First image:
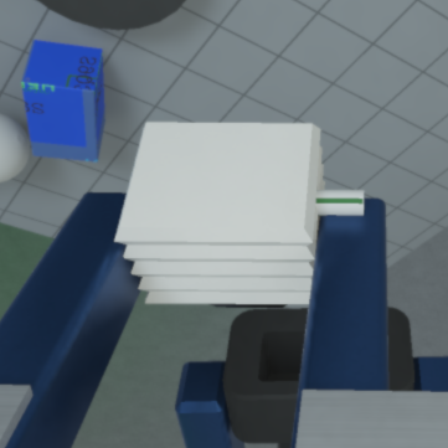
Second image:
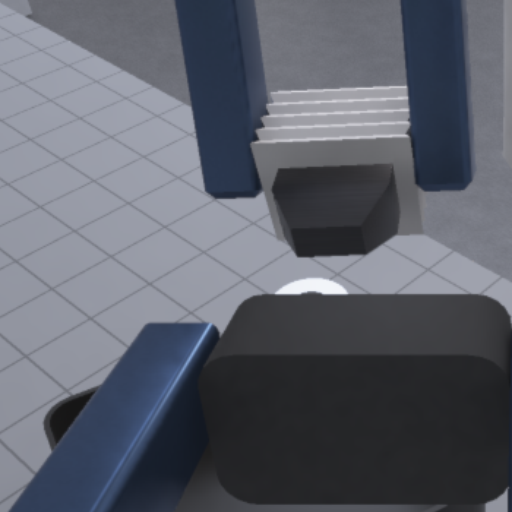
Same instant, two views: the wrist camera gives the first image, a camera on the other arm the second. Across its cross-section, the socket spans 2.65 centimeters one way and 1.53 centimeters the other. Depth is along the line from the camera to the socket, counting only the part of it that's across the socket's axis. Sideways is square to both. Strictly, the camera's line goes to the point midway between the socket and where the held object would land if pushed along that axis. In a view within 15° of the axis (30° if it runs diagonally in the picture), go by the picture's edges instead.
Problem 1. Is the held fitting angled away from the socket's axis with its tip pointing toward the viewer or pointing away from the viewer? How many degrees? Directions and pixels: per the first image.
13 degrees away
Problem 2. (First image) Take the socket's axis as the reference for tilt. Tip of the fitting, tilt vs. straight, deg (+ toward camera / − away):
-13°
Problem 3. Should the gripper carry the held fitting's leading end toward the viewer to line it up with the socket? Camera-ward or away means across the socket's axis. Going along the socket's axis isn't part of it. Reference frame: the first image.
no
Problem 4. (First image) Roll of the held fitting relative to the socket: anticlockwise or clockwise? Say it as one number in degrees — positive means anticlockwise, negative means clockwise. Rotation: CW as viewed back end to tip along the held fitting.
-2
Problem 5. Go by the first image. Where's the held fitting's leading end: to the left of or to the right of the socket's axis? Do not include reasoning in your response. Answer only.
left
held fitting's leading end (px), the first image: (251, 292)
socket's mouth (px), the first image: (314, 354)
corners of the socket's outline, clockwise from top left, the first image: (262, 331), (367, 329), (368, 379), (257, 381)
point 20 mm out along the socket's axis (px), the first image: (310, 299)
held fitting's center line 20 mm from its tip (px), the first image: (238, 239)
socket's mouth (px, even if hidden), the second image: (368, 354)
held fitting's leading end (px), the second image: (328, 241)
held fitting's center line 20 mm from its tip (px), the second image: (342, 183)
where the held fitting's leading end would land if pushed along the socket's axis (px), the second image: (293, 319)
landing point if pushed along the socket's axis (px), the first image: (263, 379)
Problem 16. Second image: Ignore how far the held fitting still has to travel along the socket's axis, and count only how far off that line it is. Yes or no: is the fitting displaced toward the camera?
Yes
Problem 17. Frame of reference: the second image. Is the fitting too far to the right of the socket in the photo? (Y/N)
N
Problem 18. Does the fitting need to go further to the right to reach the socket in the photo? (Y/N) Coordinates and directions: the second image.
Y
